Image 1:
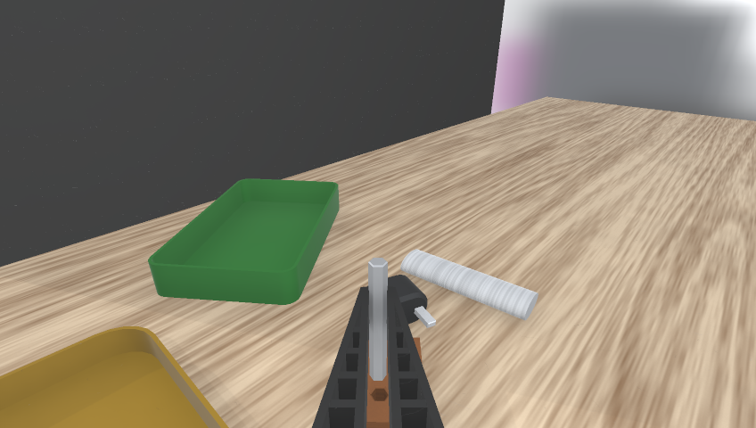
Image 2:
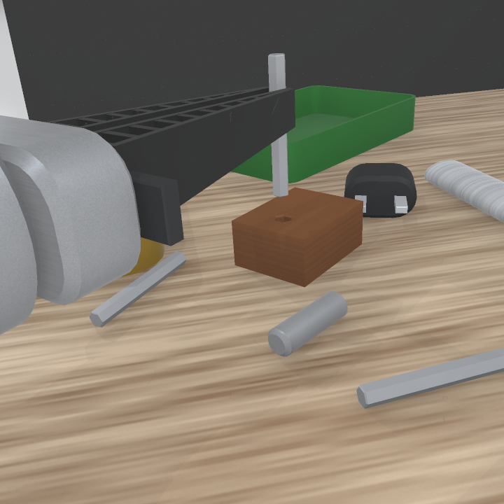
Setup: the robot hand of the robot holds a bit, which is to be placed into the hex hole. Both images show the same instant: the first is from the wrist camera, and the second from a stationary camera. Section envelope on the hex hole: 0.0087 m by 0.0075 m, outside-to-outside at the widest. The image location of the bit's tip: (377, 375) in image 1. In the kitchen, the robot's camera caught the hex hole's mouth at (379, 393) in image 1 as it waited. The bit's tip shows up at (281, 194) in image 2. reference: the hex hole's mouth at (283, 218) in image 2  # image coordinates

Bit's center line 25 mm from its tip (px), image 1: (377, 335)
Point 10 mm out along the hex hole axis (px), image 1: (379, 378)
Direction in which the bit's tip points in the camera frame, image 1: [0.00, 0.90, 0.43]
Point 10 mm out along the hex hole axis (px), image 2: (282, 198)
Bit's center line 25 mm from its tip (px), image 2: (279, 143)
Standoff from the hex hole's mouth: 12 mm
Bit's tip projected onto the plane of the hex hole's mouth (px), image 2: (281, 217)
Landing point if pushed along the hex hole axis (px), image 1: (377, 393)
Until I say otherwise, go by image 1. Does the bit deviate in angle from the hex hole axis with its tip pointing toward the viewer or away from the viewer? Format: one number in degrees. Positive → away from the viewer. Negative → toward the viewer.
0
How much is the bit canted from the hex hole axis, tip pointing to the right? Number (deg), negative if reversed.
0
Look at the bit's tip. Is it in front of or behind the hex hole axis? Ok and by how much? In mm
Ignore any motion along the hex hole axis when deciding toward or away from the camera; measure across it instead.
0 mm
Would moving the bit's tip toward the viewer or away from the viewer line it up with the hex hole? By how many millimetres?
0 mm
